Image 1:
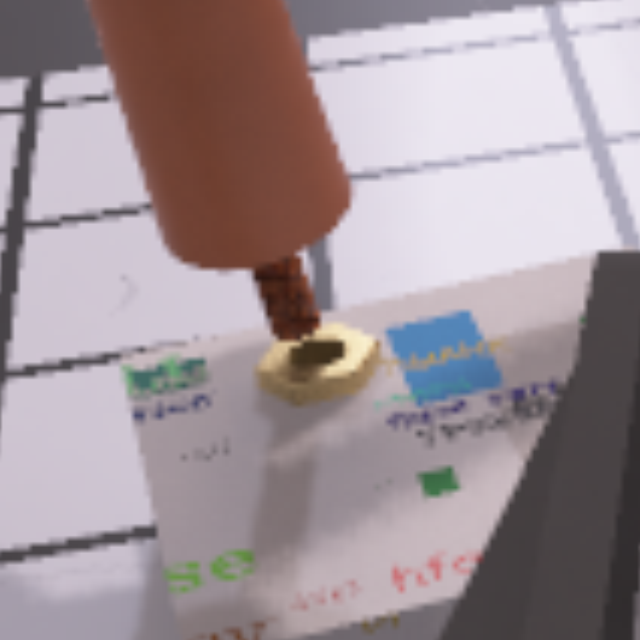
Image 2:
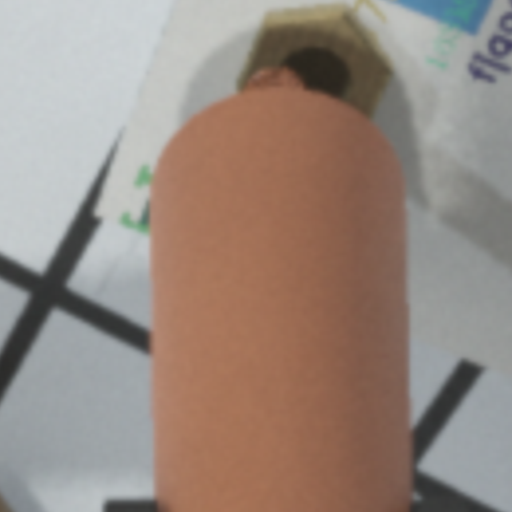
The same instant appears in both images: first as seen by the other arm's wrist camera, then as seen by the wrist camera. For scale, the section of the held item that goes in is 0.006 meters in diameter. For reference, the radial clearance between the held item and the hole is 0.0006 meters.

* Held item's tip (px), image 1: [296, 327]
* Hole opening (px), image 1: [316, 353]
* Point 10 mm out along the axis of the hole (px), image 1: [303, 279]
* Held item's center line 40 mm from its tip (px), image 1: [201, 47]
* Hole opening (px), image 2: [313, 83]
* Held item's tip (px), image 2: [275, 95]
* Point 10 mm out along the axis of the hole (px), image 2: [307, 124]
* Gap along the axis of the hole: 0.2 cm
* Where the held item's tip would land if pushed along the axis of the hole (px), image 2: [277, 85]
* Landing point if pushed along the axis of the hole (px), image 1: [299, 344]
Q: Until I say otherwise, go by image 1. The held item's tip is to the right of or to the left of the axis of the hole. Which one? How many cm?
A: Left, 0.2 cm
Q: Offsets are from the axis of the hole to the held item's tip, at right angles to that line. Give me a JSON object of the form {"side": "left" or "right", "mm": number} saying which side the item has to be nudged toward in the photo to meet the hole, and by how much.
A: {"side": "right", "mm": 2}
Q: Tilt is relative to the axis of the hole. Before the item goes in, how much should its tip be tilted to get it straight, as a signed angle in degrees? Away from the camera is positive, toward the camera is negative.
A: -8°
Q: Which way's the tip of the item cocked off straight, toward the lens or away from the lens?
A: Away
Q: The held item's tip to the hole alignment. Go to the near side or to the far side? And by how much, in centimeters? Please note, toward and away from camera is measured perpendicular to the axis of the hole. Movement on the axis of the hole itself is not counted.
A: Near side, 0.3 cm
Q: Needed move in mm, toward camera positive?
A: 3 mm
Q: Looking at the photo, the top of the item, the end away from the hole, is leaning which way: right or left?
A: left
